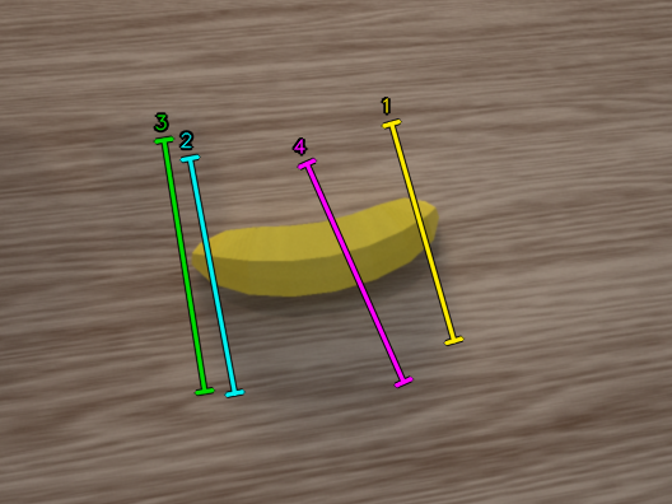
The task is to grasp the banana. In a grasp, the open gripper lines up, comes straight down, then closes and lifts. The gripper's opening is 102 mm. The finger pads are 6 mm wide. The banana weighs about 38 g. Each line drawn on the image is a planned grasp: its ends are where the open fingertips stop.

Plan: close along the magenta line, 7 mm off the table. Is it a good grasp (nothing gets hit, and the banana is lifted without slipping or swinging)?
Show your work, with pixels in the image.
Open fingertips: [306, 163] and [403, 382]
Way in: clear.
The fingers overlap it by 18 mm from their tips.
Width at the pads: 28 mm
Once gripped, the pads press on it head-on.
Weight: about 38 g
Center of mass: [324, 250], 9 mm horizontally from the middle of where it's gripped
The pads can hold that.
Answer: Yes
